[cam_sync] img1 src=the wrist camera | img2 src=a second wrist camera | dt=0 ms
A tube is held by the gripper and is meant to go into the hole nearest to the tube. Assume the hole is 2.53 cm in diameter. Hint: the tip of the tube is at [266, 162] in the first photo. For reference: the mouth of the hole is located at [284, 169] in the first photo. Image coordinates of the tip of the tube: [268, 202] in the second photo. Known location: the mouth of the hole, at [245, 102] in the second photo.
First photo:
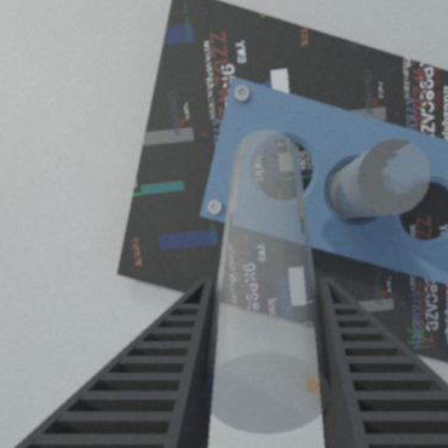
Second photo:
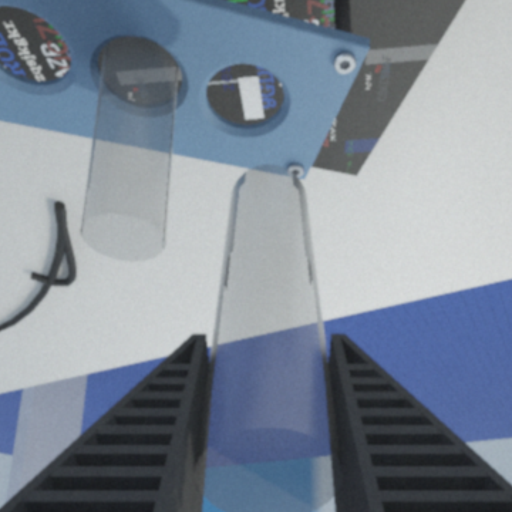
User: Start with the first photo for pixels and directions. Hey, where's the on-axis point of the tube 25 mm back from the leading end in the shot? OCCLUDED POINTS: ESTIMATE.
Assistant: [266, 195]

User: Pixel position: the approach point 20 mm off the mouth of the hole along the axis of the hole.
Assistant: [286, 163]

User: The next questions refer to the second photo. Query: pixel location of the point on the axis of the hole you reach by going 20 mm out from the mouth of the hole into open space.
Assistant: [243, 153]

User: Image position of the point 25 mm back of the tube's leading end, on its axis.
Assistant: [268, 241]

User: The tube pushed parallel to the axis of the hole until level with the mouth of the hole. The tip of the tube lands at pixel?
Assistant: [269, 97]

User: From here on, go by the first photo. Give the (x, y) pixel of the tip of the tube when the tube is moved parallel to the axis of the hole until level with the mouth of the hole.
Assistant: [265, 174]

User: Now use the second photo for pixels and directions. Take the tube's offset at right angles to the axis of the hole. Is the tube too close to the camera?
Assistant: Yes.

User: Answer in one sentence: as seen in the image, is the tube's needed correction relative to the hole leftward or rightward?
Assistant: Its needed correction is leftward.

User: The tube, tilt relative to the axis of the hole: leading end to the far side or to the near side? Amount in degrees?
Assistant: Far side, 30°

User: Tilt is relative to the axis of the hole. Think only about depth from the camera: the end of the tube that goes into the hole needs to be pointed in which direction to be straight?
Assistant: Toward the camera

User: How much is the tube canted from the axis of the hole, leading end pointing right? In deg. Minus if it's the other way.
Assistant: 1

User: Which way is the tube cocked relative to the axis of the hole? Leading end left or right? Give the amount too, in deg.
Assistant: Right, 1°
